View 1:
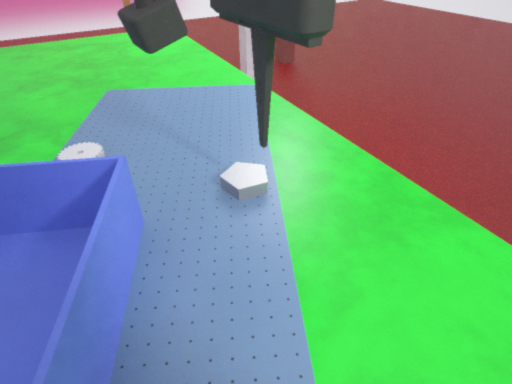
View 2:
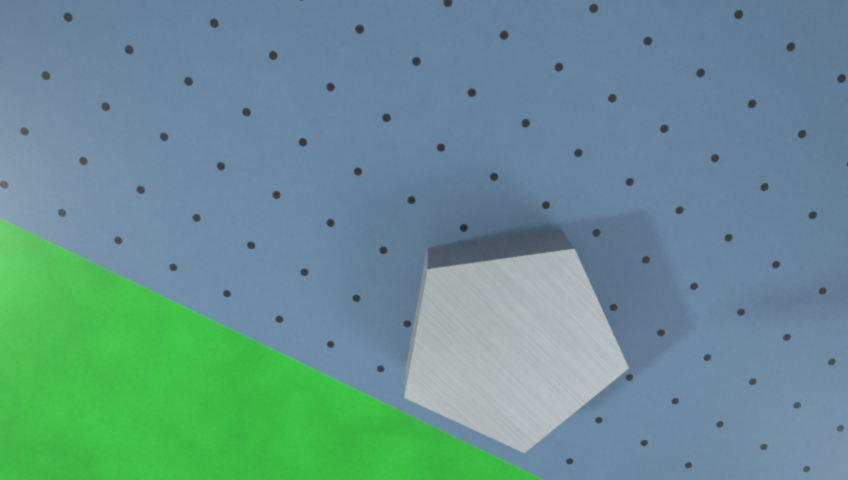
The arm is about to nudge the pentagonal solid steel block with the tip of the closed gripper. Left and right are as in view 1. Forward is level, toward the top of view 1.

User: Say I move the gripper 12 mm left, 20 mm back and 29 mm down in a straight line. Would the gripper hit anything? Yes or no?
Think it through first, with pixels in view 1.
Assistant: Path of the gripper's tip: [263, 146] to [251, 181]
Height above the table: 57 mm to 28 mm
Nothing is in the way.
Answer: No
